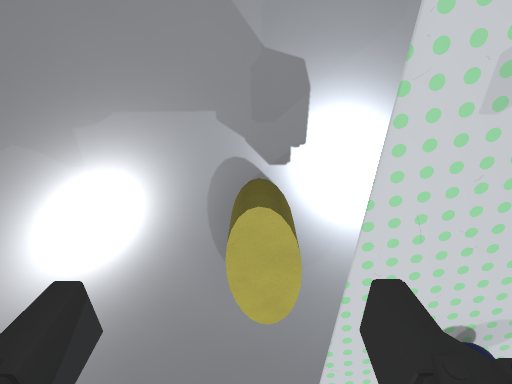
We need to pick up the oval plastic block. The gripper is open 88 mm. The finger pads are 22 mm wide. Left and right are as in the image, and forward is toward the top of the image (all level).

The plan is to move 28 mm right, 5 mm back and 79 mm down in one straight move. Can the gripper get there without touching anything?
No

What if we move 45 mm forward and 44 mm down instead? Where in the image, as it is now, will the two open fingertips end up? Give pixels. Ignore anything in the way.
[121, 134] and [347, 132]

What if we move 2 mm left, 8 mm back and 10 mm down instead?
[108, 299] and [344, 298]

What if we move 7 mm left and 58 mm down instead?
[139, 212] and [310, 210]

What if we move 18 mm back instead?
[108, 341] and [355, 340]

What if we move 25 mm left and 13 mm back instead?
[34, 333] and [286, 332]

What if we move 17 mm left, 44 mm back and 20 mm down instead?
[106, 336] and [294, 335]

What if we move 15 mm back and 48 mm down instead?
[151, 248] and [326, 247]
